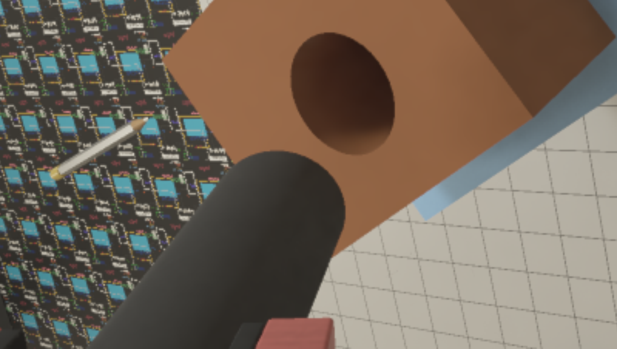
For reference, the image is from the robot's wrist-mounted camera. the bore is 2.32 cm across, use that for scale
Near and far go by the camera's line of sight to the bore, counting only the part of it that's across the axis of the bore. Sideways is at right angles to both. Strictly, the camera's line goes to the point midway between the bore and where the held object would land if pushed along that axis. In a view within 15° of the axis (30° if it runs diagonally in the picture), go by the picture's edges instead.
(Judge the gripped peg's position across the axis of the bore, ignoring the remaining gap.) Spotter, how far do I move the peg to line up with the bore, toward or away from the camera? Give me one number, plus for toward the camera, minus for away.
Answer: +6.6 mm

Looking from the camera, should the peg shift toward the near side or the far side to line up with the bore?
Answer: Near side

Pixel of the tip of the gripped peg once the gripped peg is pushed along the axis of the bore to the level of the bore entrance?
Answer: (348, 158)

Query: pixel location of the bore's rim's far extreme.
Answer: (303, 120)

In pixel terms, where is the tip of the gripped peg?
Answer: (283, 204)

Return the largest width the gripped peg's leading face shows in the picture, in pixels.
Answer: 105 px

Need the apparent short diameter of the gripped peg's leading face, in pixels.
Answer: 92 px

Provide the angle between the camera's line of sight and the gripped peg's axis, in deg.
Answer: 33 deg

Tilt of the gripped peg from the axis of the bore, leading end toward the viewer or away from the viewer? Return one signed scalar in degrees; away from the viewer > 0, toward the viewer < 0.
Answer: 23

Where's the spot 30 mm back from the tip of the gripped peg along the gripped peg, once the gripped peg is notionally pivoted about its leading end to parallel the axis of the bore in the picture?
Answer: (109, 326)

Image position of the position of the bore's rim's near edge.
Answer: (382, 67)

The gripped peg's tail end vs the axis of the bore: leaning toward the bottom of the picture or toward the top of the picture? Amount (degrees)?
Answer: Down, 14 deg

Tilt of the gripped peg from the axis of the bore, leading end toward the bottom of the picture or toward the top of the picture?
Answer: Up

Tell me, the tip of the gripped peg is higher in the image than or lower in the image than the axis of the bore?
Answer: Lower

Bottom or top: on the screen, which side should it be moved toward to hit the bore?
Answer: top

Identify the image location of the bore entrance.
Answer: (340, 94)

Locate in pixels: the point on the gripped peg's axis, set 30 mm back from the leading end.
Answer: (208, 334)
